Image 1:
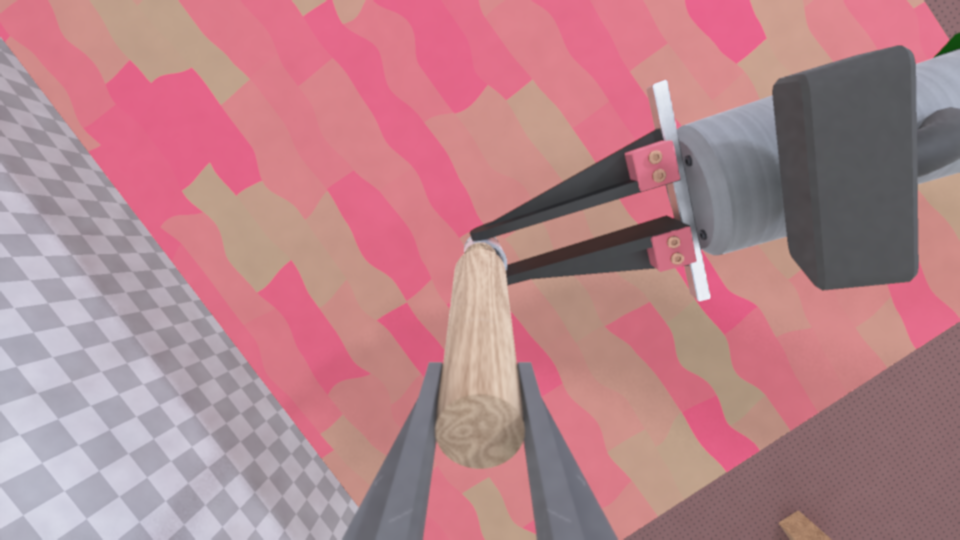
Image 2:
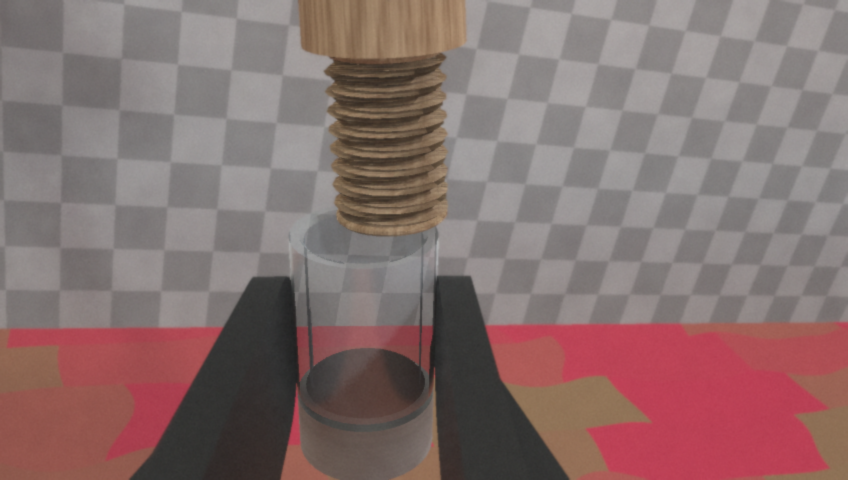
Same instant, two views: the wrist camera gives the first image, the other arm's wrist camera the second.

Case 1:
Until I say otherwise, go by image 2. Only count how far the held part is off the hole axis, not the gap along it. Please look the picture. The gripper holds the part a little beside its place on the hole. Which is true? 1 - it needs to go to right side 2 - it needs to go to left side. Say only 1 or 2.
2
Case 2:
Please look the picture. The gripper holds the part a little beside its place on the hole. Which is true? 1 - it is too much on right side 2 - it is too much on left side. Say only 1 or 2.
1
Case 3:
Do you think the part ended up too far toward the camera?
No
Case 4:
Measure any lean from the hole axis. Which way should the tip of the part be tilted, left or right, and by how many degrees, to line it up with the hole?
Left, 3 degrees
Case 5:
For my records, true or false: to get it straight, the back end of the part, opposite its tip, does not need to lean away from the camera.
True
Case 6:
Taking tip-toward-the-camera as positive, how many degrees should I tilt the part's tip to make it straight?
-3 degrees
